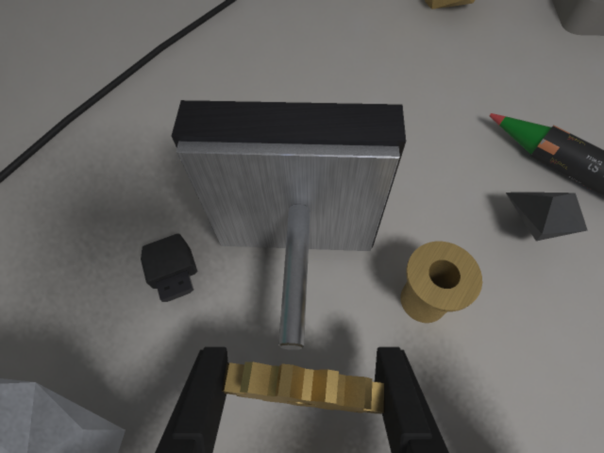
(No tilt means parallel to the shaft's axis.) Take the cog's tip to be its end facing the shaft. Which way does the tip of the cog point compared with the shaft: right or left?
Right

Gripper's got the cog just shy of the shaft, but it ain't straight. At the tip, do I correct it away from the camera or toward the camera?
Away

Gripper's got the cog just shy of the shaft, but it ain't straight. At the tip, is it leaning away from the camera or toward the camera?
Toward

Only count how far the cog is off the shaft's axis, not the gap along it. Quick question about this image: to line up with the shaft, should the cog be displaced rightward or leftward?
It should be displaced leftward.

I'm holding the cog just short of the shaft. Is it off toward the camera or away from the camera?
It's off away from the camera.

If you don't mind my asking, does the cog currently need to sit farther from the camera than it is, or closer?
closer

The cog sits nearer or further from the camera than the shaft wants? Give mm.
Further, 2.5 mm.
